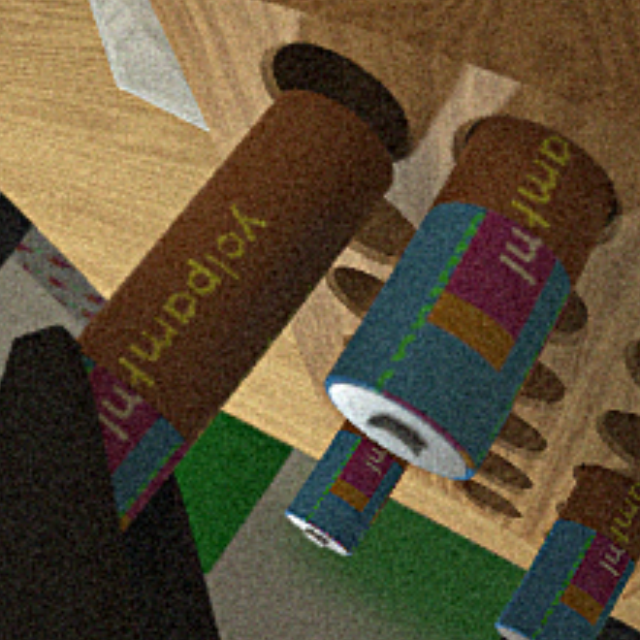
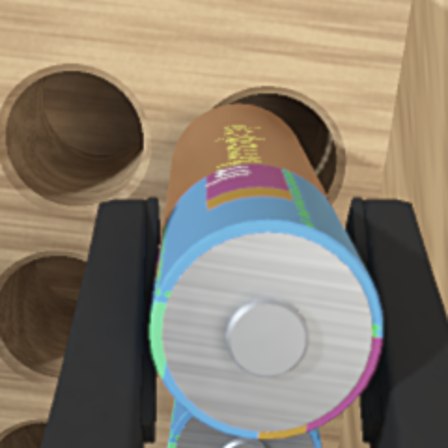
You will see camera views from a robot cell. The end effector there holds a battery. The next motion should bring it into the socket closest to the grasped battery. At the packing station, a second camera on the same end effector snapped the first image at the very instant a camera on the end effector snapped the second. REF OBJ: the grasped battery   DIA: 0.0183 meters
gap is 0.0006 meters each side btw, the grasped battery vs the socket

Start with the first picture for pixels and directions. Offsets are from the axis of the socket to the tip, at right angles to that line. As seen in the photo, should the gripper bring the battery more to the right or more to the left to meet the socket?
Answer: It should bring it more to the left.
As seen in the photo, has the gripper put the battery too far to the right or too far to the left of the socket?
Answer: It has put it too far to the right.
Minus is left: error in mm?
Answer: 2.5 mm
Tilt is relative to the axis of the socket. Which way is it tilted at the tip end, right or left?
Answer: right
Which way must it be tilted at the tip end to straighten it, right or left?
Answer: left
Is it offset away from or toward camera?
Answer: Away
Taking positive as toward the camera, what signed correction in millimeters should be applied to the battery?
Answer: +3.3 mm
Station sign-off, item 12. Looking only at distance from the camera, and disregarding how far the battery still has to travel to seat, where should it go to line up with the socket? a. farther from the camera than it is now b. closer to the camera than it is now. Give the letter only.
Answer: b
